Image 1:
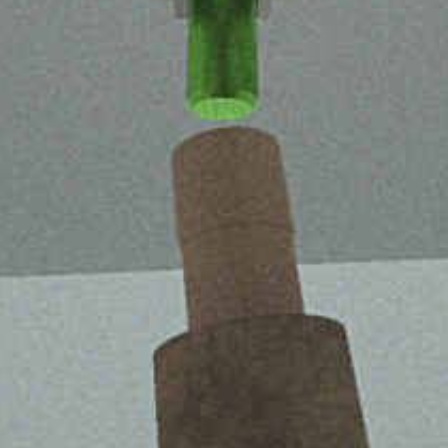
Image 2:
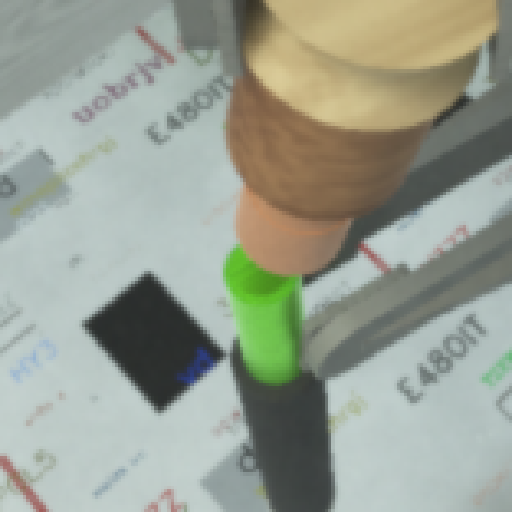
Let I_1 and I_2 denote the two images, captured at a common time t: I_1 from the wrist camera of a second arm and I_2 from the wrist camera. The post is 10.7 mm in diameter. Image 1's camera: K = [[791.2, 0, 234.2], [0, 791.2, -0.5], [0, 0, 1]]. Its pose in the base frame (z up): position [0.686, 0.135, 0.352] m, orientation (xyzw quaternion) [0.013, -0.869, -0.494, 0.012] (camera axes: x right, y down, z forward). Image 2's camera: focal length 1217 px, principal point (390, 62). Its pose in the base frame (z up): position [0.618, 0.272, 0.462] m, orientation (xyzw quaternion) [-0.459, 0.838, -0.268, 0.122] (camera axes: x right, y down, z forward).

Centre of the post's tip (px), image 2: (261, 266)
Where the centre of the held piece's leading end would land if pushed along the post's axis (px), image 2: (292, 250)
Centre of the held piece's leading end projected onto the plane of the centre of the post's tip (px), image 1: (225, 96)
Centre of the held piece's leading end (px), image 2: (289, 224)
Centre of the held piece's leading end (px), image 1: (225, 153)
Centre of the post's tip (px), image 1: (222, 109)
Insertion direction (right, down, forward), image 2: [-0.02, 0.55, 0.84]
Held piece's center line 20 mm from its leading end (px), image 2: (313, 153)
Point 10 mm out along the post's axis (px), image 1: (222, 176)
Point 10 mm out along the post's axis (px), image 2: (255, 235)

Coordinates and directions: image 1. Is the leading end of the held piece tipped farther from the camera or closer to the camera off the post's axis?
Farther

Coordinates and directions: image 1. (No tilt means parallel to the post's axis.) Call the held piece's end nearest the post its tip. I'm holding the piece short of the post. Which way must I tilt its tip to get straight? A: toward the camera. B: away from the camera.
A
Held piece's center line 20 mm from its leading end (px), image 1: (244, 303)

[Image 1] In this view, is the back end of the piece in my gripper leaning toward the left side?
No

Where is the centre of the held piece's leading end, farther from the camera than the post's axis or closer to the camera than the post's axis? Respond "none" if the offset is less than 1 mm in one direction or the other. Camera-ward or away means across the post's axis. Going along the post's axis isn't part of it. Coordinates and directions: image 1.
Closer

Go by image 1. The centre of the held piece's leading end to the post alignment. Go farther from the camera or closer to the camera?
Farther
